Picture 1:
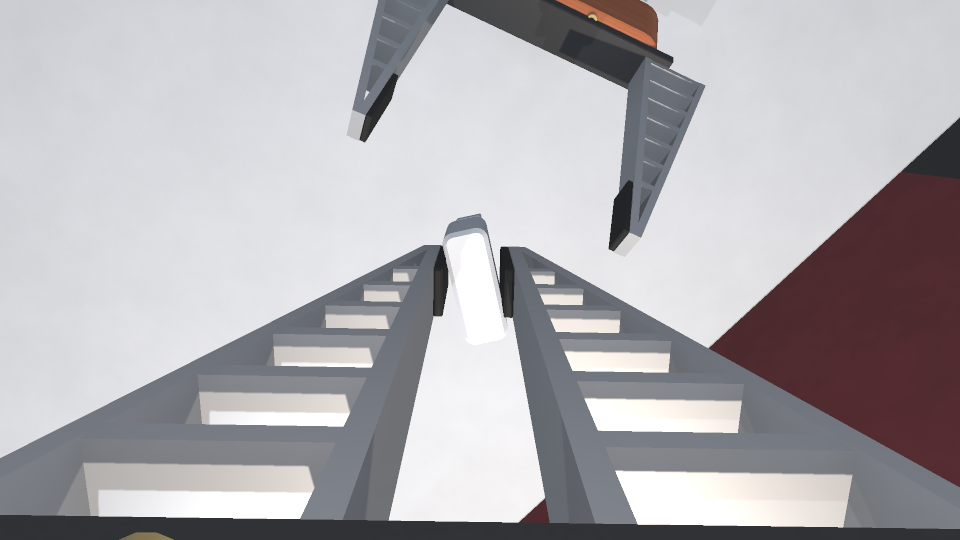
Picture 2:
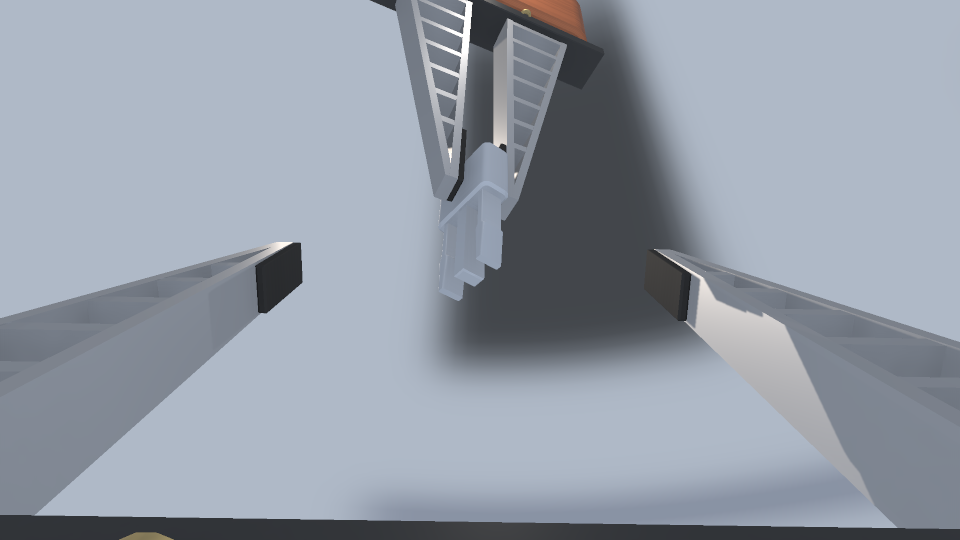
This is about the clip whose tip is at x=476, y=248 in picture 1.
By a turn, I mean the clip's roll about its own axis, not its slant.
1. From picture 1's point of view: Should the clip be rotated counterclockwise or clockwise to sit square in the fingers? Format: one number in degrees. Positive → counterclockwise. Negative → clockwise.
-13.5
